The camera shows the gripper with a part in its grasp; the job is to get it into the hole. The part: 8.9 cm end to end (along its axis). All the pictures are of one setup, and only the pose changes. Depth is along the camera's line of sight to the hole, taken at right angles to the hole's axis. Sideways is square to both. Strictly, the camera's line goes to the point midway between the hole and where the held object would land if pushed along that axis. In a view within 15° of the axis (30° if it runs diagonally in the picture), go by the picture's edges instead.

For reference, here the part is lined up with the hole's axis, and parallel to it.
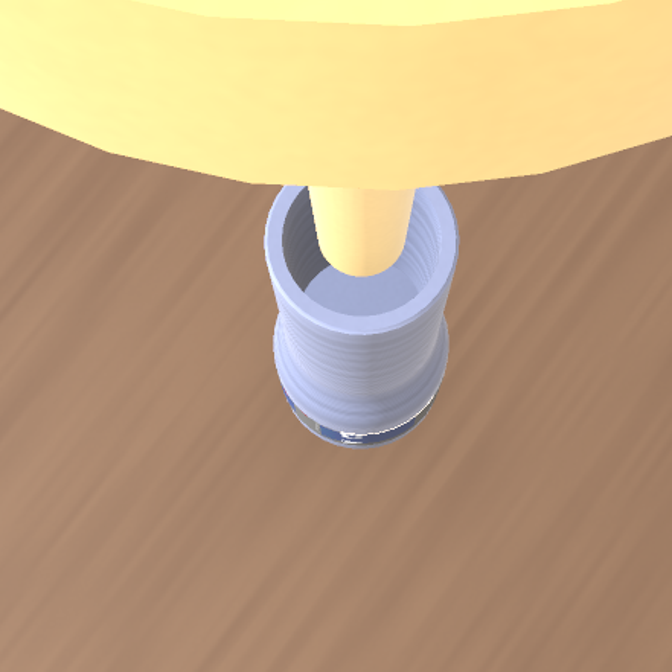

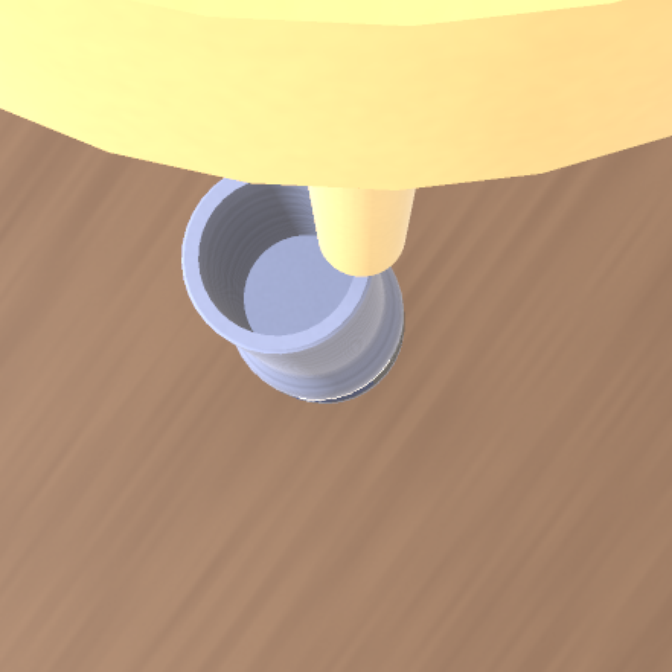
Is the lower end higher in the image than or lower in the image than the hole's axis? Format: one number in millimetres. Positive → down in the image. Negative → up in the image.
-2

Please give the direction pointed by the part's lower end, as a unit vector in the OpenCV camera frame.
[0.00, 0.18, 0.98]

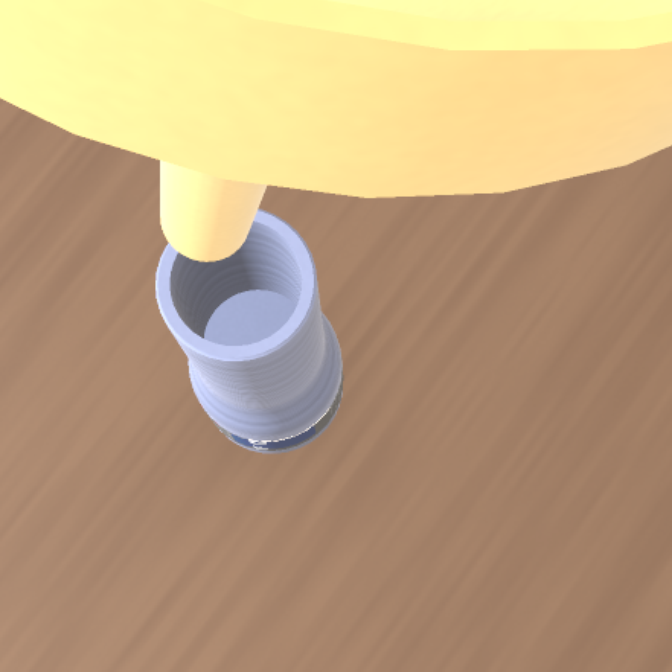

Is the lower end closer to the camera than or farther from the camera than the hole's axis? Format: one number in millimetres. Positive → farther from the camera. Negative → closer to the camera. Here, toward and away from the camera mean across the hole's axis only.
-2

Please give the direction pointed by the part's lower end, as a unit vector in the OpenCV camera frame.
[-0.20, 0.16, 0.97]
